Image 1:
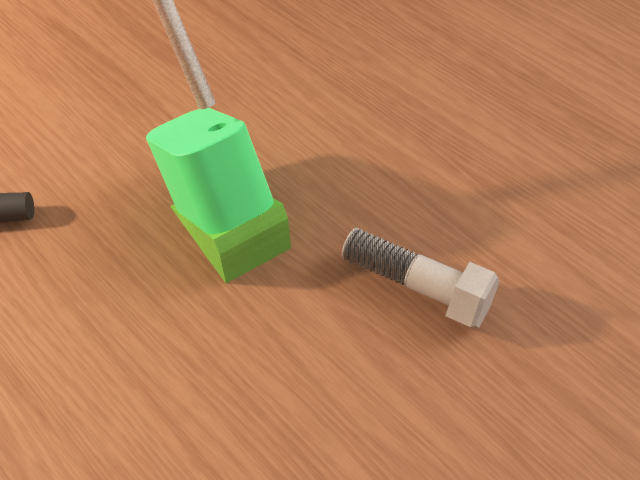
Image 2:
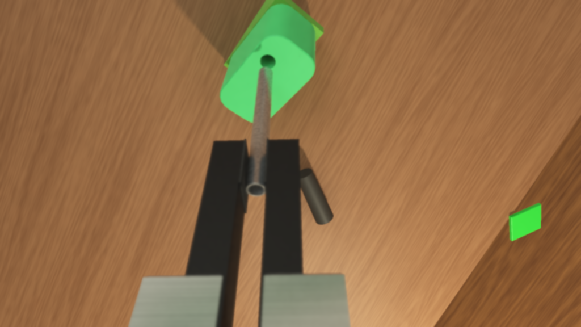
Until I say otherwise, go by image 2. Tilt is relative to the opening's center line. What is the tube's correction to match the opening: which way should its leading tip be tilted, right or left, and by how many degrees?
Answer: Right, 3 degrees
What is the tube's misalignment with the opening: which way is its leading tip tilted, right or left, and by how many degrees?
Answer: Left, 3 degrees
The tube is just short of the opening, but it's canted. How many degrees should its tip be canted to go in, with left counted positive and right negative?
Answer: -3°
